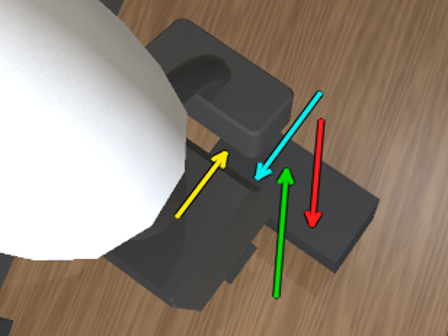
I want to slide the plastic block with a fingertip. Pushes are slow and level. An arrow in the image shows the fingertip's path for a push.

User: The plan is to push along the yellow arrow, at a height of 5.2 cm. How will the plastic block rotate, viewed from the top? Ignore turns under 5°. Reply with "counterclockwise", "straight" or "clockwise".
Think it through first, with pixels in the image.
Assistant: The push goes from [177, 216] to [225, 153].
In the image, it goes mostly up.
The center of mass is at [292, 195]. Projected to the push's height, it's at [289, 188].
The push's line passes left of the center of mass.
Pushing up, left of the center of mass, turns it clockwise.
Answer: clockwise
